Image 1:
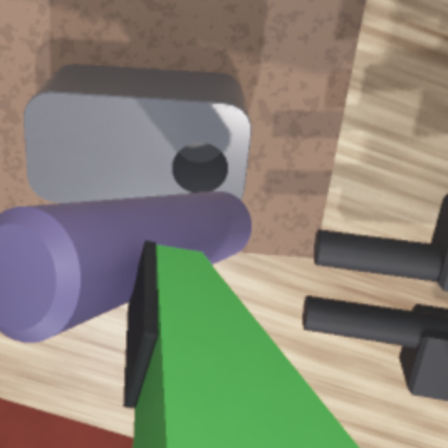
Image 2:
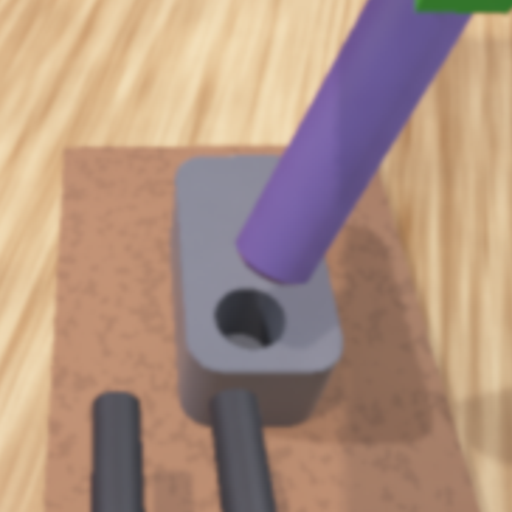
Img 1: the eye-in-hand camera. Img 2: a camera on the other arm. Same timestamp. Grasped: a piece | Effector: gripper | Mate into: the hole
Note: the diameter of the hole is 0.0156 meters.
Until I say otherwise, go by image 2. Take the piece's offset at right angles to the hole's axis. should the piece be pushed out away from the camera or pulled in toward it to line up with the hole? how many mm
pushed out away from the camera, 5.0 mm
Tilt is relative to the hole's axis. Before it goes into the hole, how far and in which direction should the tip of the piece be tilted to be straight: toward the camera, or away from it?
30° away from the camera
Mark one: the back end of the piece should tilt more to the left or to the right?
left
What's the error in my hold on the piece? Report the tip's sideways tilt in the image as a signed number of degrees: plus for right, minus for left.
-14°
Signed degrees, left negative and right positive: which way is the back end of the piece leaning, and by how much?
+14°
